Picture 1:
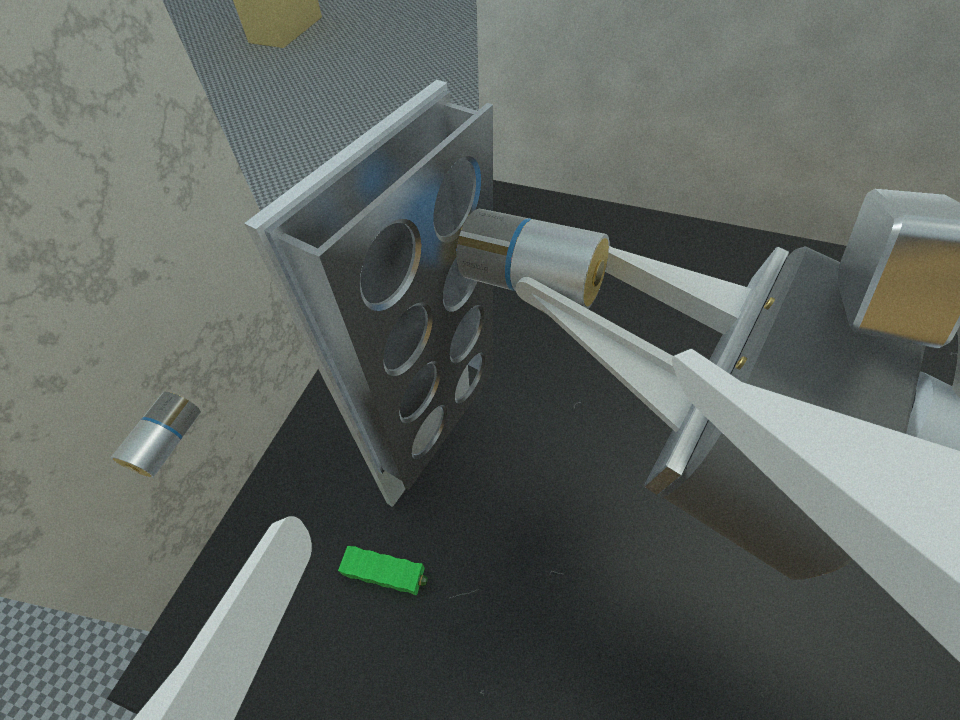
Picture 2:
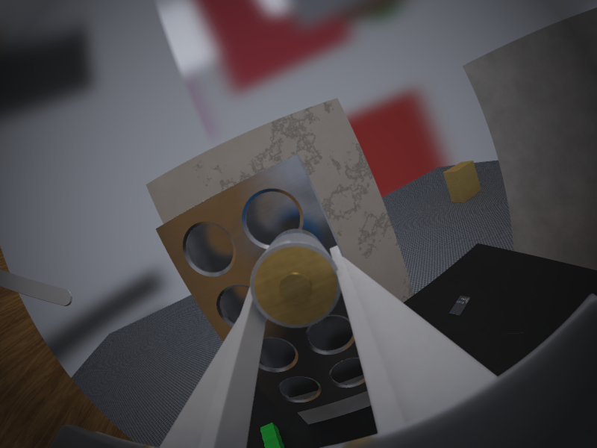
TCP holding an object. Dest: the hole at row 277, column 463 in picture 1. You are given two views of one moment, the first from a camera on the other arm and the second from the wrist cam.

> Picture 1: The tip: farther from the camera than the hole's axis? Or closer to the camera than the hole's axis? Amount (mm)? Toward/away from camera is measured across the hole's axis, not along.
Closer, 13.3 mm

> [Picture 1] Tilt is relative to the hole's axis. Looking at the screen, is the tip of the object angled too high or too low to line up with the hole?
Too low

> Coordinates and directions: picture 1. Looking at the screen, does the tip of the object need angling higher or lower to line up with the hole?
Higher

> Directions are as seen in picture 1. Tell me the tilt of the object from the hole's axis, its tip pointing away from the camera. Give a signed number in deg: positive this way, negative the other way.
3

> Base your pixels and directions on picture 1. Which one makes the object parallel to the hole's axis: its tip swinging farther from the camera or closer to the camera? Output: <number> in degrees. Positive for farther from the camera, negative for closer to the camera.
-3

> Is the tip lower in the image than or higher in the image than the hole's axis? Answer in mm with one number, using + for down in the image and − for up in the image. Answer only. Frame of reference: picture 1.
-17.1

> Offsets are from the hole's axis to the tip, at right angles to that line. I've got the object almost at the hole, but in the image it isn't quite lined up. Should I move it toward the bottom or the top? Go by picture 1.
bottom
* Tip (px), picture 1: [473, 243]
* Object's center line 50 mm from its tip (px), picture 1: [572, 267]
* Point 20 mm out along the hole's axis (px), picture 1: [497, 292]
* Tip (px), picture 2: [296, 256]
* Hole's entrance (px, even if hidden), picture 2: [304, 284]
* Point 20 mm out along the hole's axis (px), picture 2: [305, 299]
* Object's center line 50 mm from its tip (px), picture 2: [295, 279]
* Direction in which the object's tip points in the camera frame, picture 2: [0.00, -0.05, 1.00]
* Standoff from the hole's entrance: 4.4 mm
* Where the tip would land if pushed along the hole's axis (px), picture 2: [296, 253]
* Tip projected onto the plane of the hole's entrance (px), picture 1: [466, 240]
